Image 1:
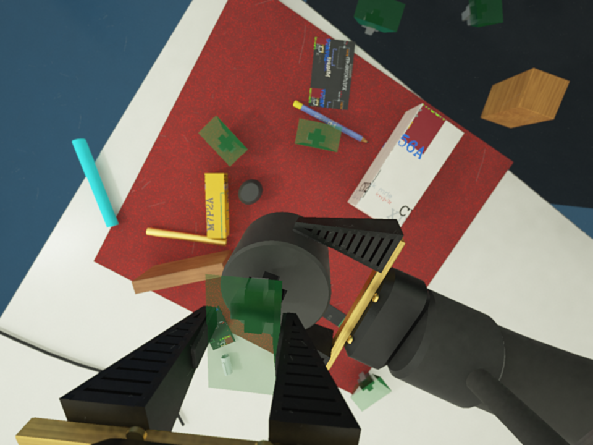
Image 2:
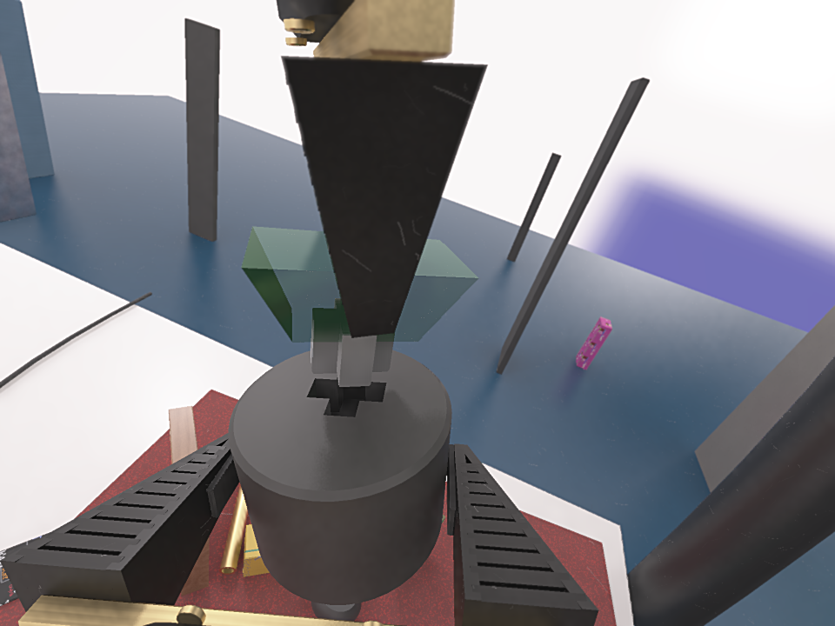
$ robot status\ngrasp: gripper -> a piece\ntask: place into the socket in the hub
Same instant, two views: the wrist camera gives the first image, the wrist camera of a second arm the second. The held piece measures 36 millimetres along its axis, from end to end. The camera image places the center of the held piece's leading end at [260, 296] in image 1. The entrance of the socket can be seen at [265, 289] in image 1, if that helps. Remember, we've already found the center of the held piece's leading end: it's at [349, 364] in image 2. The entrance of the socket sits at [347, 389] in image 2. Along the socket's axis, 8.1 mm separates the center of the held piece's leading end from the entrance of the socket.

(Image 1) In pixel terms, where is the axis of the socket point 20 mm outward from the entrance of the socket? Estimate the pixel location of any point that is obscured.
[259, 312]
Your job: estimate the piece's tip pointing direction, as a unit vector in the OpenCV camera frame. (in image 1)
[0.09, -0.25, 0.97]
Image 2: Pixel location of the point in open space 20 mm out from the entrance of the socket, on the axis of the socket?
[343, 334]
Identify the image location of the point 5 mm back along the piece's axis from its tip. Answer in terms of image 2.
[351, 350]
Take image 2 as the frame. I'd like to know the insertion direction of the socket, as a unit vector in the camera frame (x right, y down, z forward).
[-0.03, 0.87, 0.49]
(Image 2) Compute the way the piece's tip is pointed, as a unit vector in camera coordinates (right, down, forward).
[-0.15, 0.89, 0.44]
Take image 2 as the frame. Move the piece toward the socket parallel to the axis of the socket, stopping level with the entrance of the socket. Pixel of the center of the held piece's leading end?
[351, 385]
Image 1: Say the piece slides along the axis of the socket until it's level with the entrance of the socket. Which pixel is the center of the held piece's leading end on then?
[262, 287]
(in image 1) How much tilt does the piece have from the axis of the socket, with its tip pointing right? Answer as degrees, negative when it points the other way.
3
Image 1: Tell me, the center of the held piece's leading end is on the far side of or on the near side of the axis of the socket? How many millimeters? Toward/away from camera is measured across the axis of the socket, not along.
near side, 1 mm
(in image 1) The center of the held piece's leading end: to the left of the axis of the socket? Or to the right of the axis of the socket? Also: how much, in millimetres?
left, 2 mm
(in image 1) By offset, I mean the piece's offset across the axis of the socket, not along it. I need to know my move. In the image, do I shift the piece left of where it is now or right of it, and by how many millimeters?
Right of it, 2 mm
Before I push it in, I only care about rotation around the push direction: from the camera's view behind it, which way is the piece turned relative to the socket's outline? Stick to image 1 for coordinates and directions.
Counterclockwise
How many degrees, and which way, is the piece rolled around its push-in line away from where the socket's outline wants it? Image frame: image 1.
19° counterclockwise.
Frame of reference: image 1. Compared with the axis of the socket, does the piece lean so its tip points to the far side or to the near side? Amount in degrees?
far side, 7°
